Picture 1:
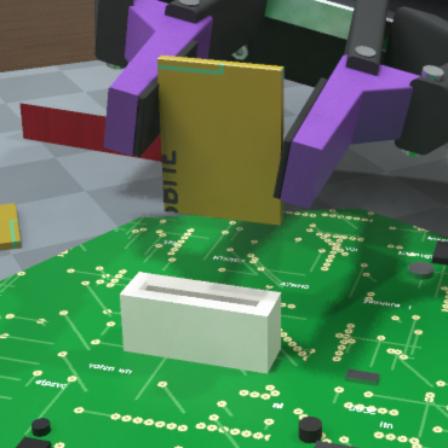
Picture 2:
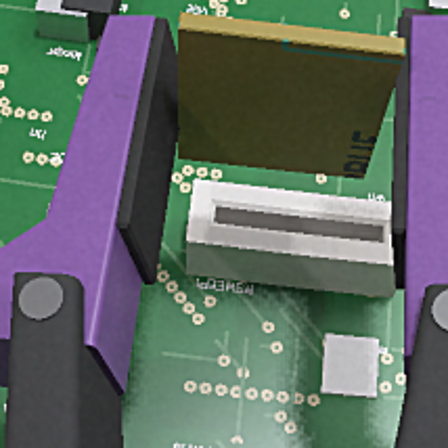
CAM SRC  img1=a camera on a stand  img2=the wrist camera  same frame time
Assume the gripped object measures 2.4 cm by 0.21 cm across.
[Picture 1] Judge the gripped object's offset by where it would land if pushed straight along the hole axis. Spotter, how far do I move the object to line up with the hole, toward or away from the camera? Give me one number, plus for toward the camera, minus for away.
-1.9 mm
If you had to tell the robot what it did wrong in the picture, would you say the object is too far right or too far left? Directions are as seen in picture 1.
I'd say it's too far right.
